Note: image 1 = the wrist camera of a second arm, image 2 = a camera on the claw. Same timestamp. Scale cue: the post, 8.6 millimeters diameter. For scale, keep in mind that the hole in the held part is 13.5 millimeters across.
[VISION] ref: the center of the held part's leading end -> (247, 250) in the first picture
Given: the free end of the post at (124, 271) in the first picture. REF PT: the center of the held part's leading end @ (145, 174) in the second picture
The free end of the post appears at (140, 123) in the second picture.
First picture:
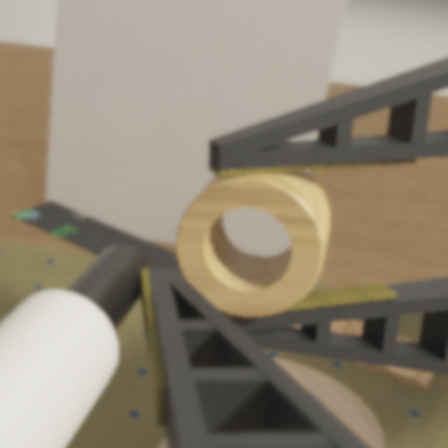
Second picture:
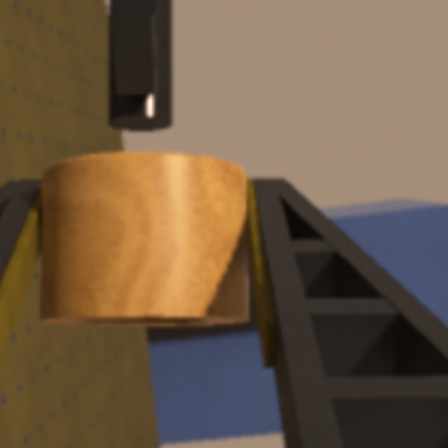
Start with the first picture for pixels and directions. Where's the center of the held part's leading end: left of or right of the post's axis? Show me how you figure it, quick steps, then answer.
Leading end at (247, 250), post at (124, 271)
Gap along the axis ≈ 10.2 mm
Pushed straight on, it lands at (236, 273)
Its miss has a component of 112.9 px right
Scale that way ≈ 6.77 px/mm
Offset = 112.9 / 6.77 = 16.7 mm
Answer: right

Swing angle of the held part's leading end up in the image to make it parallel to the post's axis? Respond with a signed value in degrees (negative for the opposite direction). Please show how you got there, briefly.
Leading end at (247, 250)
10 mm back along its center line: (256, 230)
If it were straight, that would be at (256, 230)
The difference has a component of 0.1 px down in the image
At about 5.77 px/mm, that's 0.1 / 5.77 = 0.0 mm
Its rear end leans asin(0.0 / 10) = 0° that way
Answer: 0
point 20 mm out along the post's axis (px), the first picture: (158, 230)
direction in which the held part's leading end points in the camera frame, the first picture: [-0.31, 0.34, -0.89]
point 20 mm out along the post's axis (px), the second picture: (140, 275)
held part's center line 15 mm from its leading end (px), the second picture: (145, 308)
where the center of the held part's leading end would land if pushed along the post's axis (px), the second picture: (145, 86)

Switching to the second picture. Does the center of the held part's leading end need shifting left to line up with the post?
yes
